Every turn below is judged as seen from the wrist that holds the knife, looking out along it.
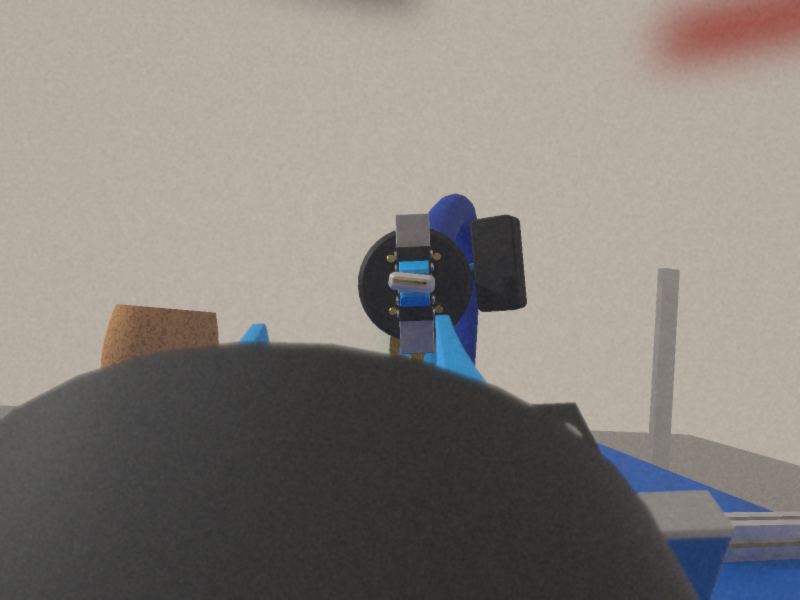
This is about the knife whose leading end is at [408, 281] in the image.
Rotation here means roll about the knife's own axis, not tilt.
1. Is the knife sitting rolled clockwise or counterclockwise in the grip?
Counterclockwise
